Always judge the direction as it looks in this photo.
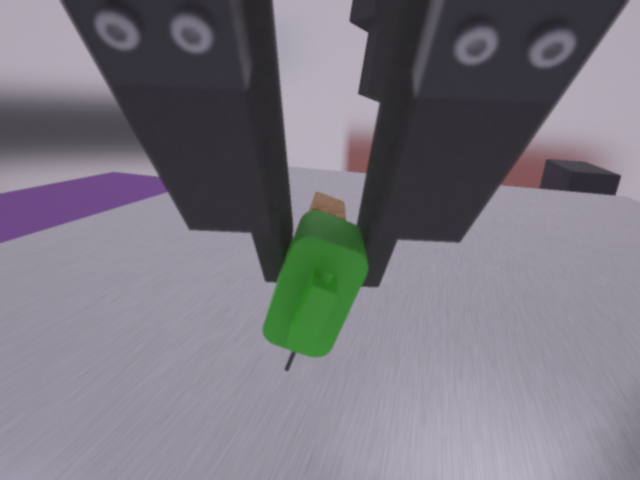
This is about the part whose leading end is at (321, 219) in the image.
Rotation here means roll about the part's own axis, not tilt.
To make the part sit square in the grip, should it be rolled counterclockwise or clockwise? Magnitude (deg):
counterclockwise, 18°
